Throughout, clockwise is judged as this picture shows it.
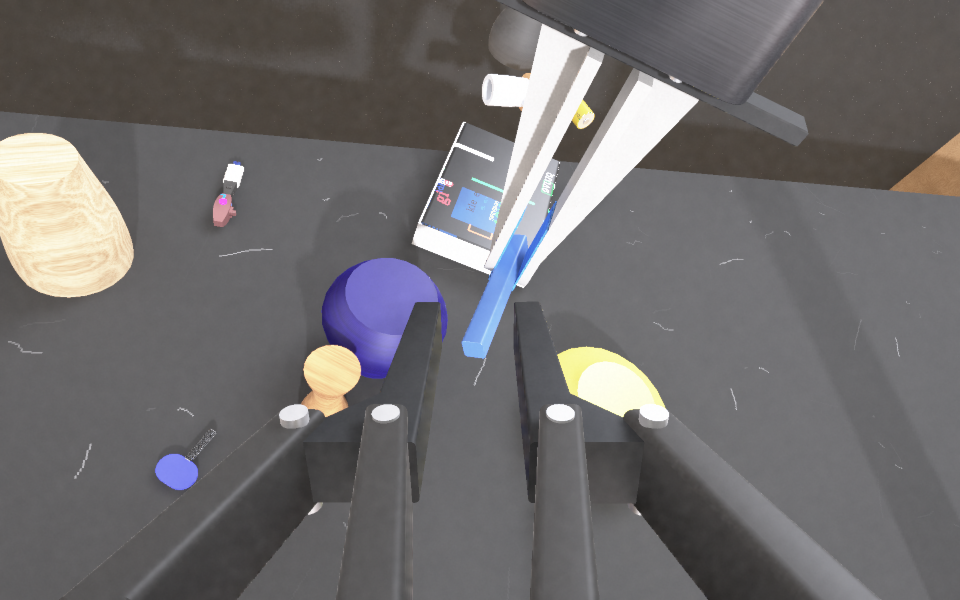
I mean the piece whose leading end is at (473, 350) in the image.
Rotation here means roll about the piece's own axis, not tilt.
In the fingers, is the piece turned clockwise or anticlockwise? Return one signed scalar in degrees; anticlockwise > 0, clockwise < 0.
29.1
